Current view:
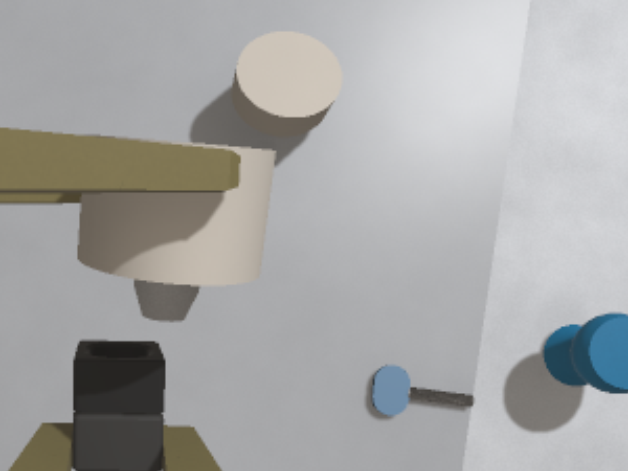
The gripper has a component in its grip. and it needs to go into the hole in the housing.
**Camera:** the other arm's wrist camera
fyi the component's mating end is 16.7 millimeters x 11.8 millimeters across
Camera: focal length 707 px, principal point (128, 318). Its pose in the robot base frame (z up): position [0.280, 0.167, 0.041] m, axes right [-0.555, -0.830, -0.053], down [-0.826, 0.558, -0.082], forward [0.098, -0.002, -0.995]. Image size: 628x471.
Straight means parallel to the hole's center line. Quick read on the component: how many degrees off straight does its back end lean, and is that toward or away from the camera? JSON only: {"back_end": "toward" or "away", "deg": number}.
{"back_end": "toward", "deg": 6}

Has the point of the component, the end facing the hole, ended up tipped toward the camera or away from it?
Away from it

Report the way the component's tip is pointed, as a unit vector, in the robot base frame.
[-0.73, 0.61, -0.31]

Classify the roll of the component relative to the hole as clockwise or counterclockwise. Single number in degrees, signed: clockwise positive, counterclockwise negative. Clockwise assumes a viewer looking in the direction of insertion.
1

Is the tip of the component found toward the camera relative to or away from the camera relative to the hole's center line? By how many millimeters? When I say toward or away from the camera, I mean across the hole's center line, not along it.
Unclear from this view: somewhere between 26.0 mm toward and 15.0 mm toward. A closer look or another angle would help.

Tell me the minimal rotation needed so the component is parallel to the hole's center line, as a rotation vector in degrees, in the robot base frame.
[3, 5, 4]

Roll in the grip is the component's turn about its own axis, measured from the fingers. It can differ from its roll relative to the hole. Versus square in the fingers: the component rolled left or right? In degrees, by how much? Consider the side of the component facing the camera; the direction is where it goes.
0°

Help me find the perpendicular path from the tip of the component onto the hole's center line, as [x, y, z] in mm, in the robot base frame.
[8.3, 5.3, -17.0]

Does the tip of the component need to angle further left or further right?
Further right

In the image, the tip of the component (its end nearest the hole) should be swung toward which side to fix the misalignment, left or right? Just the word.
right

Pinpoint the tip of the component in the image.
(162, 314)

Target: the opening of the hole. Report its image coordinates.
(119, 349)

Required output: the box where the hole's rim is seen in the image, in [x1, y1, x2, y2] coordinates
[88, 342, 150, 357]

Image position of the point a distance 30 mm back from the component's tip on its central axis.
(179, 148)

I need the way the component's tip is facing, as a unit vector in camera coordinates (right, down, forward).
[-0.08, 0.97, 0.24]

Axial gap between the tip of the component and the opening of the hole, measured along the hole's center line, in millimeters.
10.0 mm

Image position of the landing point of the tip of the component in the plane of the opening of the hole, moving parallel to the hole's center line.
(161, 367)

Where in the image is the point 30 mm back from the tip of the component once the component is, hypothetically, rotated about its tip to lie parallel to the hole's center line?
(167, 148)

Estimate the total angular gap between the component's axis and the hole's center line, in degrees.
7°
